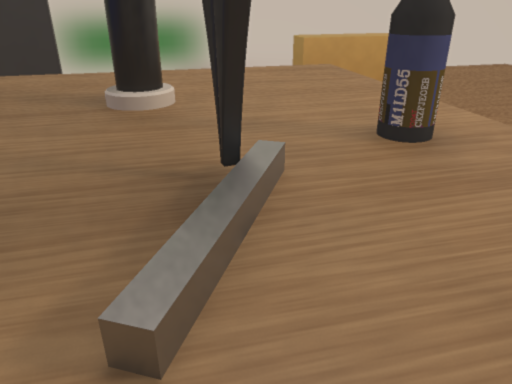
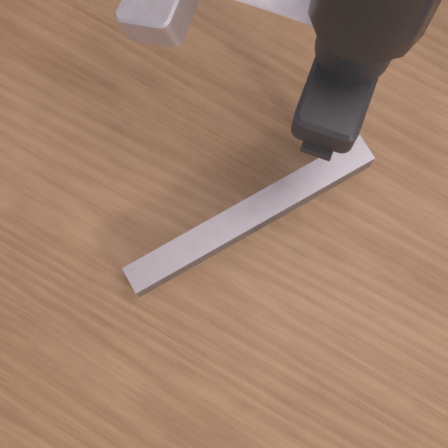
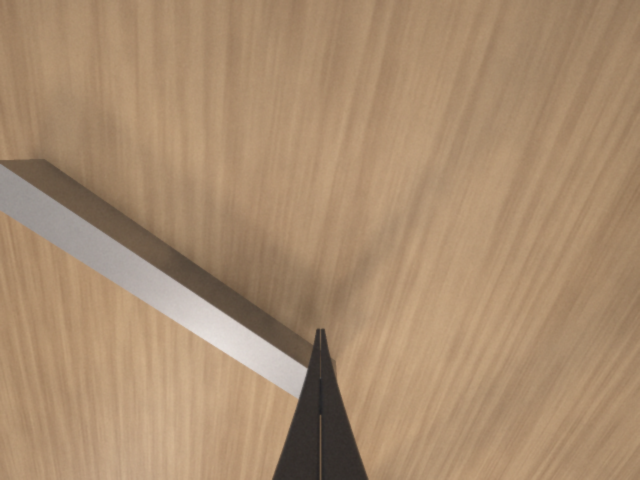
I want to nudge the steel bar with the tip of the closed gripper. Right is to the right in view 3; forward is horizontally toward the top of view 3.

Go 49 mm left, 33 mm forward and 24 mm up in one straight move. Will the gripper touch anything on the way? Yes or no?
No
